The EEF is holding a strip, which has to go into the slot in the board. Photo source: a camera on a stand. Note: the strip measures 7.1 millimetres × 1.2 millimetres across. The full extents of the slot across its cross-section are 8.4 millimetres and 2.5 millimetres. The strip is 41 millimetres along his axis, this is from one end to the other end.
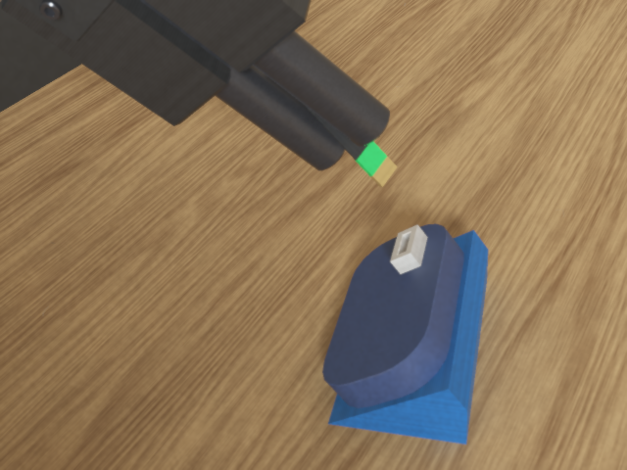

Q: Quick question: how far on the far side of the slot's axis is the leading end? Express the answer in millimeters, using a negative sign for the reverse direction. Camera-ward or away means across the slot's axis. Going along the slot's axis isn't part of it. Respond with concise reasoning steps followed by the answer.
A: Leading end at (388, 177), slot at (404, 242)
Gap along the axis ≈ 20.1 mm
Pushed straight in, it lands at (431, 231)
Its miss has a component of 8.1 px toward the camera
Scale that way ≈ 1.67 px/mm
Offset = 8.1 / 1.67 = 4.9 mm
So: -4.9

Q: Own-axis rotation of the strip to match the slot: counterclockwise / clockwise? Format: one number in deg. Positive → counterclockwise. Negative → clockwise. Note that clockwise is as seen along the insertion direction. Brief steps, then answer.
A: Across its leading end, its midline runs from (381, 187) to (396, 167)
Matched to the slot, that would run from (386, 184) to (391, 169)
So it's rolled about 31° clockwise
So: 31

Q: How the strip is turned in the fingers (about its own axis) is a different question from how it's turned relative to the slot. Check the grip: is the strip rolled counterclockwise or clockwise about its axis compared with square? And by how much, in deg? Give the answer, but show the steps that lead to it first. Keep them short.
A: Across its leading end, its midline runs from (381, 187) to (396, 167)
Square in the fingers, that would run from (385, 185) to (392, 168)
So it's rolled about 24° clockwise
So: 24 deg clockwise

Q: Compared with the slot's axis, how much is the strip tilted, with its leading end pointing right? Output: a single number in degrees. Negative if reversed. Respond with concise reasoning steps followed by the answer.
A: Leading end at (388, 177)
10 mm back along its center line: (363, 150)
If it were straight, that would be at (366, 148)
The difference has a component of 3.4 px left
At about 3.97 px/mm, that's 3.4 / 3.97 = 0.9 mm
Its rear end leans asin(0.9 / 10) = 5° that way, so its leading end points right
So: 5

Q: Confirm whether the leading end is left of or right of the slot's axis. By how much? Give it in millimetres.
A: 7.6 mm right

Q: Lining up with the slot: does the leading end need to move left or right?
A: left

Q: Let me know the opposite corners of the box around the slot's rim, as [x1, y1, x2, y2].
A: [397, 231, 410, 254]

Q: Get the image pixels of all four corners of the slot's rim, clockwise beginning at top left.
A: (402, 235), (410, 231), (405, 250), (397, 254)

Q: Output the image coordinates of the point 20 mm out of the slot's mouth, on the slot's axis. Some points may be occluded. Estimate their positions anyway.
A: (361, 190)

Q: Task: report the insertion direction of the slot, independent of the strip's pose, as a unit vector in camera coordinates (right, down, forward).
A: [0.61, 0.70, 0.37]

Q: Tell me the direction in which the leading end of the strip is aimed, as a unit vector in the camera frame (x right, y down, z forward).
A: [0.68, 0.66, 0.33]
